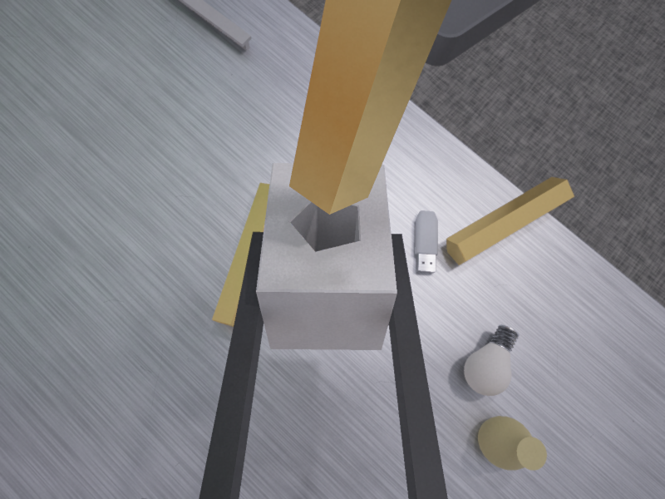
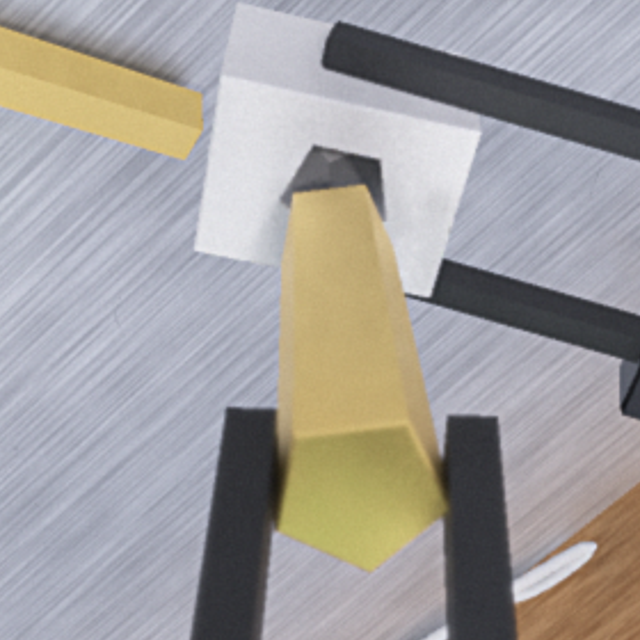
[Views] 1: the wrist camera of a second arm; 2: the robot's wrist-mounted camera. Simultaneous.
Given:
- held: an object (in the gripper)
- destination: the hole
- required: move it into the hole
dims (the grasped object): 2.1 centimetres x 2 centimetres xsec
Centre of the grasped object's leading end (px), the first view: (328, 183)
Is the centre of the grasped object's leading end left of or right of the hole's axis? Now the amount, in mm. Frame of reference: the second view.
0.0 mm
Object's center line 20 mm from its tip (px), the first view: (347, 122)
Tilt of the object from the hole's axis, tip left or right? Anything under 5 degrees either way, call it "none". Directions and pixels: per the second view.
none
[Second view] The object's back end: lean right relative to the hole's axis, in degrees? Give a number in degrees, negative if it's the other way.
2
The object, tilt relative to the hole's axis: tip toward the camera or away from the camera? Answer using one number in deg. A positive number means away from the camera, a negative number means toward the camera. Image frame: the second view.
11
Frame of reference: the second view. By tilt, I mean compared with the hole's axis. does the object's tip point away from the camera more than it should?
yes
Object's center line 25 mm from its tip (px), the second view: (339, 284)
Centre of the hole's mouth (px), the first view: (328, 222)
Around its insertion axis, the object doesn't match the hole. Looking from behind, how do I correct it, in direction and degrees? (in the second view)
Clockwise by 19°
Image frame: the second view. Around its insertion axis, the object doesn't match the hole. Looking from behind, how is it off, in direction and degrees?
Counter-clockwise by 19°
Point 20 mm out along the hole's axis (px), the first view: (328, 171)
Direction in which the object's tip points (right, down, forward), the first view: [-0.22, 0.57, 0.79]
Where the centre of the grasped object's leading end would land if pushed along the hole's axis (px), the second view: (336, 195)
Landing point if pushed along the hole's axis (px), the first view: (328, 222)
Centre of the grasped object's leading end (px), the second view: (335, 236)
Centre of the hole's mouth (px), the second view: (336, 195)
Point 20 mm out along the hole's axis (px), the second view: (334, 247)
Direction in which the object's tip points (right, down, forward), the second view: [-0.05, -0.50, 0.86]
